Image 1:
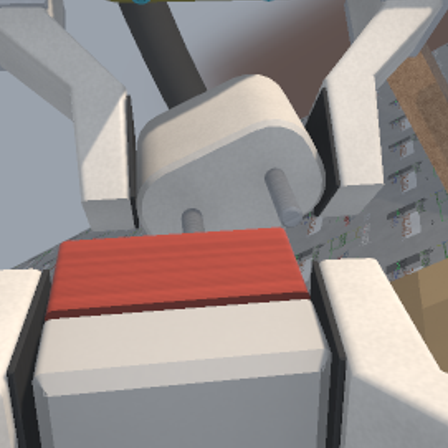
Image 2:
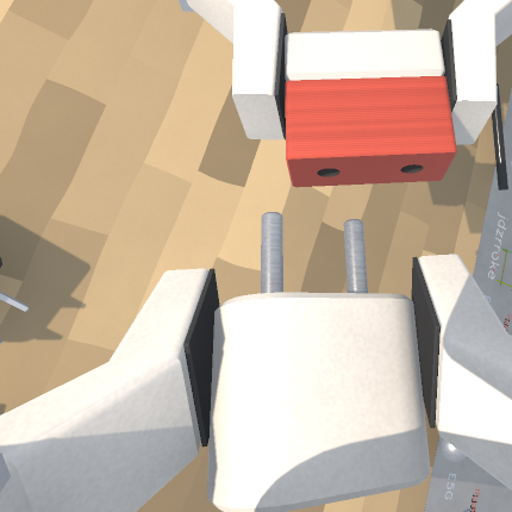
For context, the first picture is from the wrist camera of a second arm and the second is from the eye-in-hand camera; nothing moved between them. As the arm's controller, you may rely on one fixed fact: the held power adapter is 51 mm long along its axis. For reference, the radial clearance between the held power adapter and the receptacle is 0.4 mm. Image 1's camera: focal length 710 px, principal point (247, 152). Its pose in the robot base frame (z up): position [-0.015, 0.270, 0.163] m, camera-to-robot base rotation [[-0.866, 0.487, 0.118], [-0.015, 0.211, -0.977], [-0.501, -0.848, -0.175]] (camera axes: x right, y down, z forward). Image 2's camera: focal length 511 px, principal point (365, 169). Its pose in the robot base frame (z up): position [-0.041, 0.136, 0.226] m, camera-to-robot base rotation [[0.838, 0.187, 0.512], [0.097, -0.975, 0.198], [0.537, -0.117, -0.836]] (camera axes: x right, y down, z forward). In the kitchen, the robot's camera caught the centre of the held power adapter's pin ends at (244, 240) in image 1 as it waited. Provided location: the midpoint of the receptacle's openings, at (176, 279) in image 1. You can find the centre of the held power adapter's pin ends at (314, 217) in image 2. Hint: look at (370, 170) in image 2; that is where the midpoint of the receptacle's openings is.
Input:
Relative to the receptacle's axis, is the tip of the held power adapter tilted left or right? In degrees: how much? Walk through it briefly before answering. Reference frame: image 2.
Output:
Tip at (314, 217)
50 mm back along its center line: (322, 484)
If it were straight, that would be at (322, 484)
The difference has a component of 0.0 px left
At about 5.59 px/mm, that's 0.0 / 5.59 = 0.0 mm
Its back end leans asin(0.0 / 50) = 0° that way
Answer: 0 deg
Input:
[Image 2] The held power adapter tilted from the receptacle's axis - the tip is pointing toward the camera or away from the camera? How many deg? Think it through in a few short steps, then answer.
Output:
Tip at (314, 217)
50 mm back along its center line: (322, 484)
If it were straight, that would be at (322, 484)
The difference has a component of 0.0 px toward the camera
At about 1.11 px/mm, that's 0.0 / 1.11 = 0.0 mm
Its back end leans asin(0.0 / 50) = 0° that way
Answer: 0 deg
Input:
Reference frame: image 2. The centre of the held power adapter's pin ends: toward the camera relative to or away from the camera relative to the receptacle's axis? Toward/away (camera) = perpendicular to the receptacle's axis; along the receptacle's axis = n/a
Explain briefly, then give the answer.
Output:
Image 2: tip at (314, 217), receptacle at (370, 170)
Image 1: tip at (244, 240), receptacle at (176, 279)
Let g be the gap along the axis, d the offset away from image 2's camera, and s the offset to the right in image 2
s ≈ -13.0 mm
In image 2 it looks 9.2 mm out along the axis: 0.93 g + 0.37 d + 0.02 s = 9.2
In image 1 it looks 5.6 mm out along the axis: 0.55 g - 0.83 d + 0.06 s = 5.6
Solving: g = 10.5 mm, d = -0.7 mm
Answer: Toward
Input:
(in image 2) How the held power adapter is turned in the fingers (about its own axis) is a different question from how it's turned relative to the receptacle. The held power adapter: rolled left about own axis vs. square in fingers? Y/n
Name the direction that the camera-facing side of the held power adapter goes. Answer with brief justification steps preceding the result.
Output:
Across its tip, its midline runs from (262, 213) to (361, 221)
Square in the fingers, that would run from (260, 220) to (367, 215)
So it's rolled about 25° right
Answer: No
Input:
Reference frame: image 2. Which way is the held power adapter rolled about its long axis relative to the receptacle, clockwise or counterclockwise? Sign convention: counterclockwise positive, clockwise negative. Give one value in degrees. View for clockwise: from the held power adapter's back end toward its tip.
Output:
-25
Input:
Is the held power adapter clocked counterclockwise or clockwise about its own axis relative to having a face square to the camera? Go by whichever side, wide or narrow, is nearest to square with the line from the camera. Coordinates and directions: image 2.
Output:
Clockwise
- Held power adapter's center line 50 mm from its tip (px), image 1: (217, 138)
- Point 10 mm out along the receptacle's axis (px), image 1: (173, 248)
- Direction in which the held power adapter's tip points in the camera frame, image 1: [0.14, 0.39, -0.91]
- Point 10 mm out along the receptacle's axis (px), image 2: (373, 212)
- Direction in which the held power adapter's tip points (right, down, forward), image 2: [-0.07, -0.92, 0.38]
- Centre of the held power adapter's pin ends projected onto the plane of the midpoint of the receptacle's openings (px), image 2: (312, 172)
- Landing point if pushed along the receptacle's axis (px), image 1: (253, 272)
